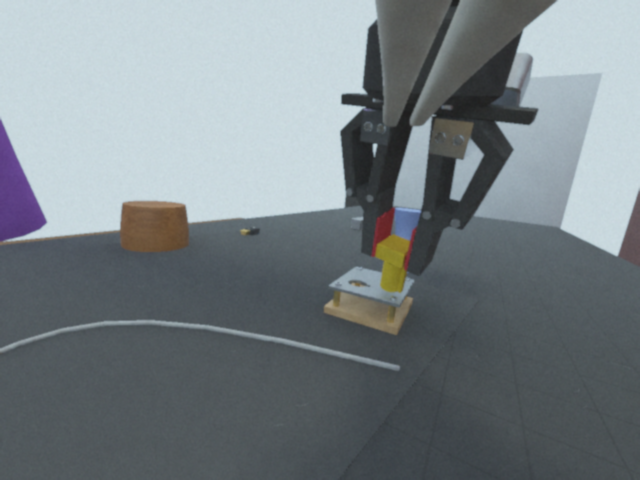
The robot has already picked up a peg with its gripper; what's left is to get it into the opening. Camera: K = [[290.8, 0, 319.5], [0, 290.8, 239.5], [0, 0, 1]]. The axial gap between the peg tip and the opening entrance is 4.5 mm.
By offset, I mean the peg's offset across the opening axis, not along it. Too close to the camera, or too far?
Too close.

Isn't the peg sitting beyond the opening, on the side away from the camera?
No

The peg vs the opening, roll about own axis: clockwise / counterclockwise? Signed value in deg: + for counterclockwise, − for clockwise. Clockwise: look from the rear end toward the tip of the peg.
-15

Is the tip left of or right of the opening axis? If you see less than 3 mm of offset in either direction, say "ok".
right

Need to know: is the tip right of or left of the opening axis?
right

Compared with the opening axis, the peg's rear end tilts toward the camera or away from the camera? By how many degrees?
toward, 18°

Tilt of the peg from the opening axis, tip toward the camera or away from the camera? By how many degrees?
away, 18°
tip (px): [389, 285]
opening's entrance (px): [358, 283]
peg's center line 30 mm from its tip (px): [396, 251]
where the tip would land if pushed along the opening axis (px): [389, 291]
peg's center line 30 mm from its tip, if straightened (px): [395, 245]
